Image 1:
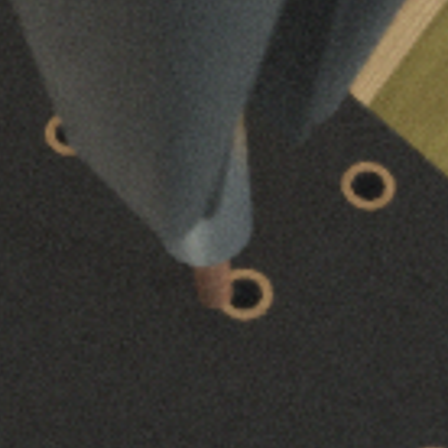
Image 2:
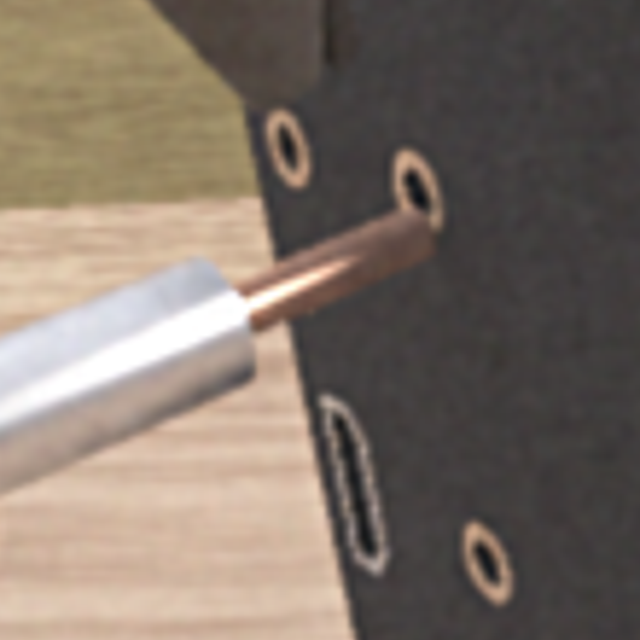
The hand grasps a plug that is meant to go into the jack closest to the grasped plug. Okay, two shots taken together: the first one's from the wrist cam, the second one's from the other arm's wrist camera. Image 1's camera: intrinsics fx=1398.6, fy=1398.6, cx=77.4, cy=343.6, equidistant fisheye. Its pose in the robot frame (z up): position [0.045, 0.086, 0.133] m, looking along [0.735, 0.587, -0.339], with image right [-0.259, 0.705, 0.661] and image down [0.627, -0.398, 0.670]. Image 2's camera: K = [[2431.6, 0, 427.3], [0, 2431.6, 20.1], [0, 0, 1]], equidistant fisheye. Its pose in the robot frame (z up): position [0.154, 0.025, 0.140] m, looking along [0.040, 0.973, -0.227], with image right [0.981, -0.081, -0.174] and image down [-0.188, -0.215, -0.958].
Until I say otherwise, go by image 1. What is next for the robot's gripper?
Tilt the plug's tail end 5° right, pivoting on its tip. Move the plug 3 mm right and 1 mm to the far side. Then guide it straight in.
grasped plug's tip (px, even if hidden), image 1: [215, 295]
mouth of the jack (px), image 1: [244, 293]
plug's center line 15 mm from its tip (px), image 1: [206, 236]
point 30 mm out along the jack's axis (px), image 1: [254, 166]
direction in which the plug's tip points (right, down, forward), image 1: [0.15, 0.39, 0.91]
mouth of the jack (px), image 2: [418, 193]
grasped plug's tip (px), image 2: [424, 229]
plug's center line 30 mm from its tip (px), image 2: [70, 386]
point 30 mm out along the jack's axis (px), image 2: [53, 318]
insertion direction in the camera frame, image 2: [0.85, -0.26, 0.46]
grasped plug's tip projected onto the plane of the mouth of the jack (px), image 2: [443, 222]
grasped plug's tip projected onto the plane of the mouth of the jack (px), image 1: [215, 301]
